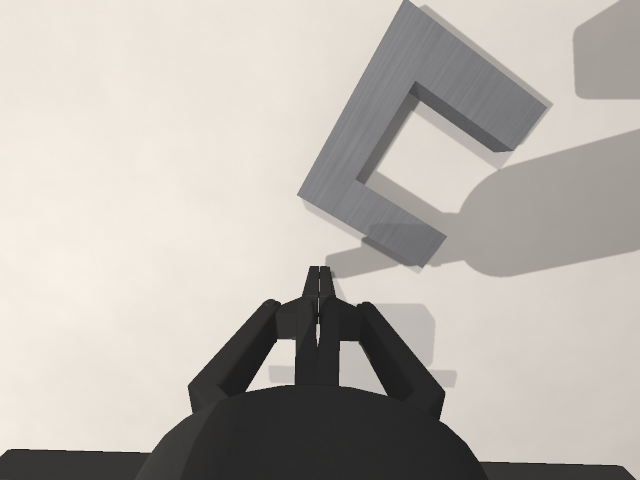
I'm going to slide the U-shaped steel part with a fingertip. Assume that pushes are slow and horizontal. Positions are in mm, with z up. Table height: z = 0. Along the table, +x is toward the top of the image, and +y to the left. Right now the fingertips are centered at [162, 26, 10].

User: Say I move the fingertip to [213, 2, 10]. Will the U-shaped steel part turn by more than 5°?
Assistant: No.

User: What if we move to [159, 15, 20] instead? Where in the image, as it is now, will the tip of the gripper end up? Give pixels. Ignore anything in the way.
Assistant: [337, 289]

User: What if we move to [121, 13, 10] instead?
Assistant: [339, 332]
